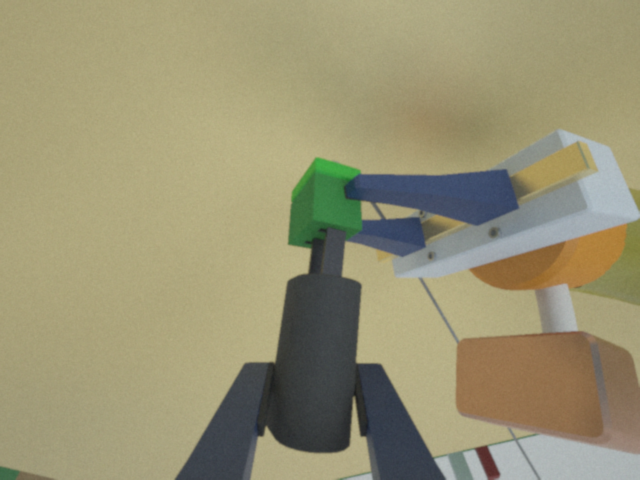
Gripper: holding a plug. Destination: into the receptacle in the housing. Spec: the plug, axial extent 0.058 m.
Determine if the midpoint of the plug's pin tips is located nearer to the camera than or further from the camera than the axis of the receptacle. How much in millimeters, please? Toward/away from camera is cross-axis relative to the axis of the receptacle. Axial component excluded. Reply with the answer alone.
5.6 mm nearer
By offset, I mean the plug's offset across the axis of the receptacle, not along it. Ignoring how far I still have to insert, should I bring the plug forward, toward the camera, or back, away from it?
I should bring it back.
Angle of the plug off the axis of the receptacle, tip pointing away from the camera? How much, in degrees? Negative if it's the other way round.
-3
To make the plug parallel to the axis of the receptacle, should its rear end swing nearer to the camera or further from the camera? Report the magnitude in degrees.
3° nearer
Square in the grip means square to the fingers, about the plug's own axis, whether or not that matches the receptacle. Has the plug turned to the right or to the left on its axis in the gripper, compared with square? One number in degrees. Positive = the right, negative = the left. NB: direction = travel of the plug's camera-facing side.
20
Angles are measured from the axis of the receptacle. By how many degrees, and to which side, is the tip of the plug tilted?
5° to the right
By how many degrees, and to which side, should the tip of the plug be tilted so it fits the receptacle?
5° to the left
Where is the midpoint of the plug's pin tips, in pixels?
(328, 234)
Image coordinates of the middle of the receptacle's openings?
(322, 238)
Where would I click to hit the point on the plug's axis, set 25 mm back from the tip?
(319, 311)
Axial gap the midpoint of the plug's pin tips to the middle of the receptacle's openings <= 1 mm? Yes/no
yes
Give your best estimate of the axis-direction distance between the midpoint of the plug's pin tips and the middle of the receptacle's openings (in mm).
0.9
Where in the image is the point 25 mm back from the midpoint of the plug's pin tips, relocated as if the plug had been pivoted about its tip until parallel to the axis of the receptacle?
(326, 311)
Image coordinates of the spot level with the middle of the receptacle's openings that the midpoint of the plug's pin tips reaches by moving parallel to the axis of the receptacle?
(328, 232)
